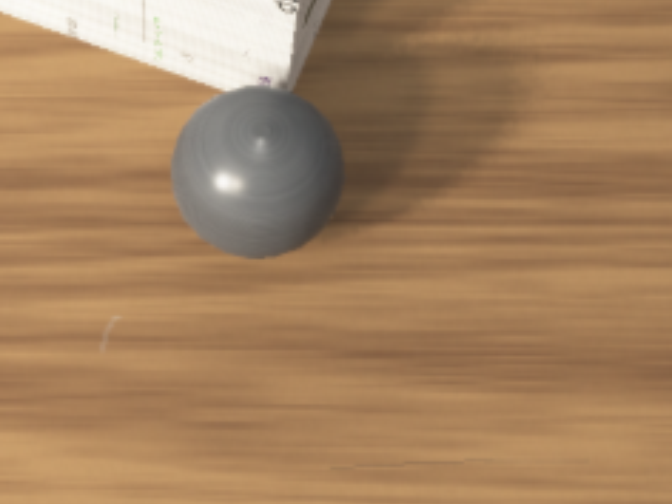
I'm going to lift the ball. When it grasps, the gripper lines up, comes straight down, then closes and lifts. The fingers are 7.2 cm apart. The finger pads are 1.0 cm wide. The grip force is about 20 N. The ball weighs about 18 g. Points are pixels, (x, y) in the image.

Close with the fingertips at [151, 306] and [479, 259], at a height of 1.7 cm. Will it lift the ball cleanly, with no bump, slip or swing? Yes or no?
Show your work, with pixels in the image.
Way in: clear.
Between the pads: nothing. They close 0.3 cm to the side of it.
Answer: No
